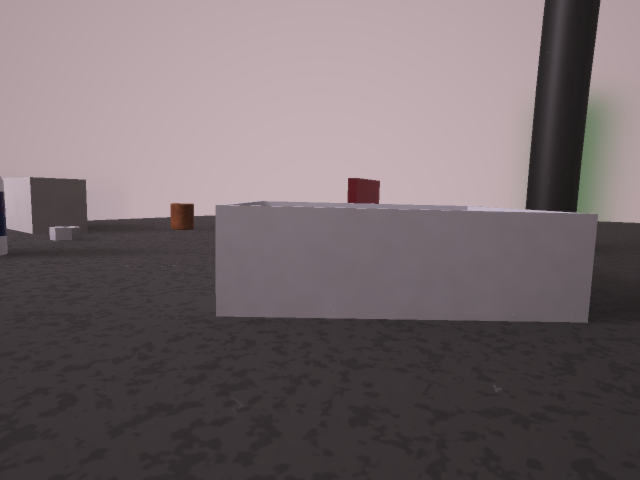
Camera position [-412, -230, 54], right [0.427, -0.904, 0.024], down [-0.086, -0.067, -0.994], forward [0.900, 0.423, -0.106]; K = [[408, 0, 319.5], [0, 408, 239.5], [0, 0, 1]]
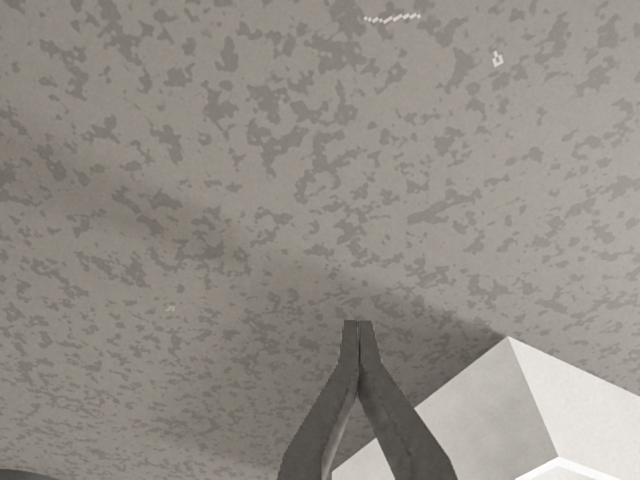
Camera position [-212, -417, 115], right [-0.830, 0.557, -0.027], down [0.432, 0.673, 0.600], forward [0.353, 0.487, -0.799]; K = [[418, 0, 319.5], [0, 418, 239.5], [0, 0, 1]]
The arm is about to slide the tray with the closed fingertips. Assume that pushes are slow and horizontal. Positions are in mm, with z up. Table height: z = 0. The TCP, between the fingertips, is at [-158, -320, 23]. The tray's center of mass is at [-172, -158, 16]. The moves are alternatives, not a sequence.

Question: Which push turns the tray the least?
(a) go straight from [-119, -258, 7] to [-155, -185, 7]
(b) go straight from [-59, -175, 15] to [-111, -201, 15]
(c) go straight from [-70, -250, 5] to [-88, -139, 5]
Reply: (a)
